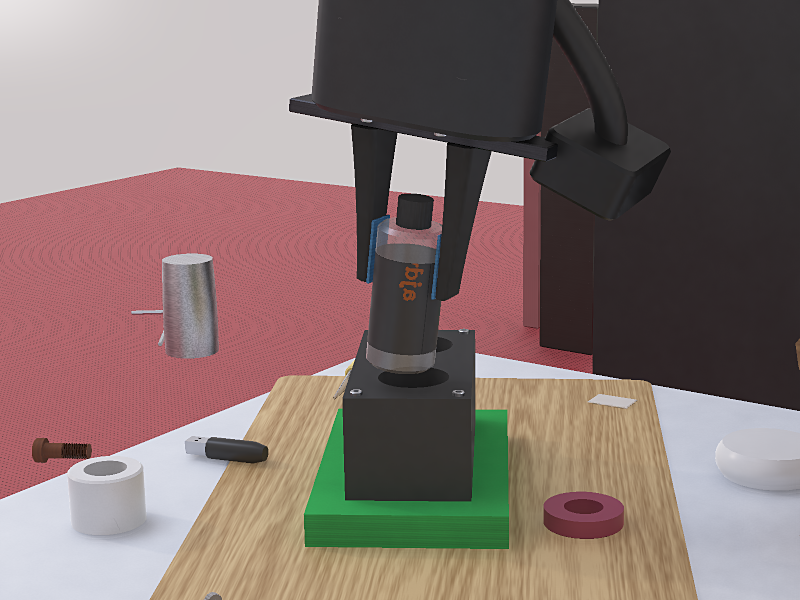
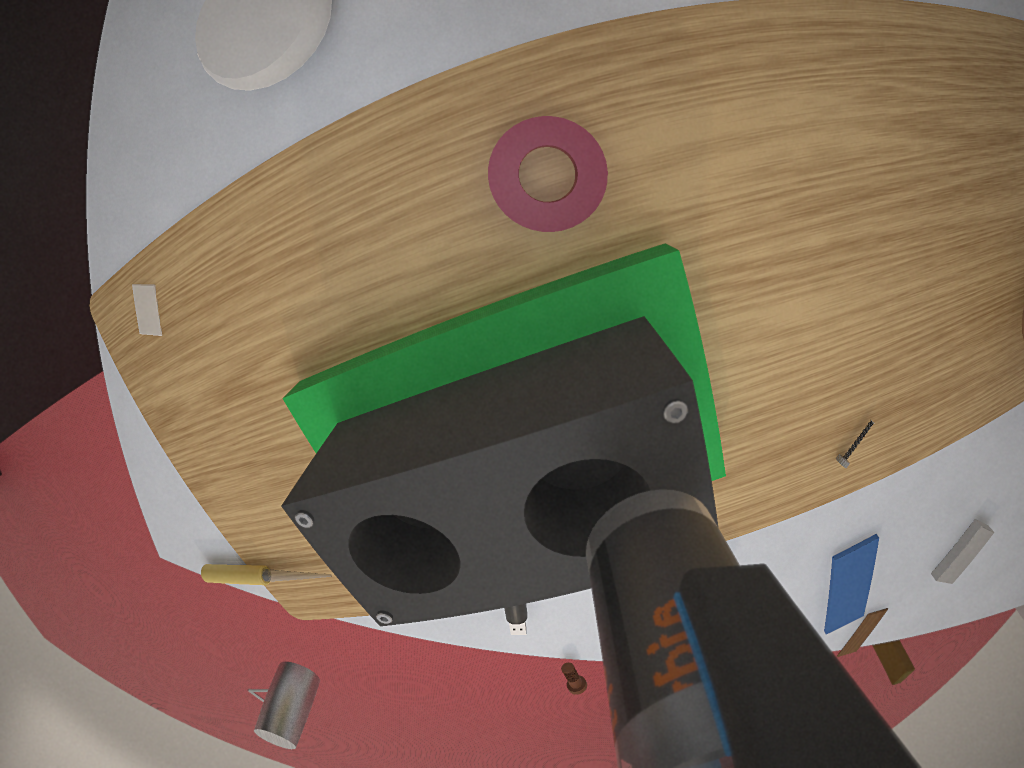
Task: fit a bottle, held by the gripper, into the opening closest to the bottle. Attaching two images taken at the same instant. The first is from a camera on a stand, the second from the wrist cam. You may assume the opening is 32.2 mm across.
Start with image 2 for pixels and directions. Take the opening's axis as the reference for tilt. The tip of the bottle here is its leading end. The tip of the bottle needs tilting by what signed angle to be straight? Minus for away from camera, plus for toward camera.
+7°

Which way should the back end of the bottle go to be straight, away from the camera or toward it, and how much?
Away from the camera, 7 degrees.

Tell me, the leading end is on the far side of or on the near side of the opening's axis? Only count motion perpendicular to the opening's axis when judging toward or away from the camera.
far side

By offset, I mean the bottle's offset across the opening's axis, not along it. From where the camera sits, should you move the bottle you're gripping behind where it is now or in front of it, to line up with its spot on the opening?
In front

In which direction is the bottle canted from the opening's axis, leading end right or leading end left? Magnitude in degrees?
3° left
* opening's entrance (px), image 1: x=413, y=376
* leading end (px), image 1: x=399, y=363
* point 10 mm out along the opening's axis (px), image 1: x=413, y=355
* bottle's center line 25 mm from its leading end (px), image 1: x=405, y=309
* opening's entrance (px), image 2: x=589, y=512
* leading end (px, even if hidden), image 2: x=649, y=540
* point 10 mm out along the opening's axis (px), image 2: x=593, y=540
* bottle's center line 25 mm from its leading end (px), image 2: x=676, y=616
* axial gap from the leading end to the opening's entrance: 10.1 mm
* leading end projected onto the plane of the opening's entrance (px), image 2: x=641, y=512
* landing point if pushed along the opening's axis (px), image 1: x=400, y=385

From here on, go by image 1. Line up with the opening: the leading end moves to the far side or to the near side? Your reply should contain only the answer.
far side

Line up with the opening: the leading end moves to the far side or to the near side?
far side
